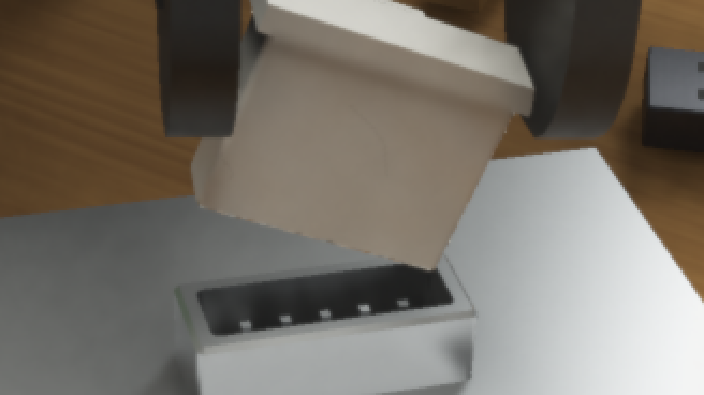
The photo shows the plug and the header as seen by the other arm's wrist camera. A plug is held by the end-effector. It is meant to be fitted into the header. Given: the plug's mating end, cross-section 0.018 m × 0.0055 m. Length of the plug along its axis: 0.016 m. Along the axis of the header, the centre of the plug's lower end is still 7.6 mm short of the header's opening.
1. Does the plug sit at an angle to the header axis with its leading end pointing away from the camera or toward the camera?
toward

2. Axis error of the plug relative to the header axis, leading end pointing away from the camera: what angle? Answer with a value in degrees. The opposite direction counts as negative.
-5.1

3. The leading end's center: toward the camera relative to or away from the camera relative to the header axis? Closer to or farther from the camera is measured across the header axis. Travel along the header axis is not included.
toward

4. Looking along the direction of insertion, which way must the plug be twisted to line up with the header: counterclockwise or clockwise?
counterclockwise

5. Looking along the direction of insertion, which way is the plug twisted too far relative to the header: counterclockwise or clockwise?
clockwise

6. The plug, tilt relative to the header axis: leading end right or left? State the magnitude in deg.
20.1° left

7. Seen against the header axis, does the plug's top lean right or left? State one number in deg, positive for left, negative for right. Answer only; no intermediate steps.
-20.1
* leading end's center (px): [313, 220]
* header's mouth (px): [325, 297]
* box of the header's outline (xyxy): [194, 259, 456, 337]
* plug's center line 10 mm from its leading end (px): [368, 99]
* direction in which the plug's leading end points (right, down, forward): [-0.40, 0.75, 0.53]
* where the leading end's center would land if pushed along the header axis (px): [310, 308]
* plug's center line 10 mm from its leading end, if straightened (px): [317, 95]
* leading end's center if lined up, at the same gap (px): [329, 210]
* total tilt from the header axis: 20.7°
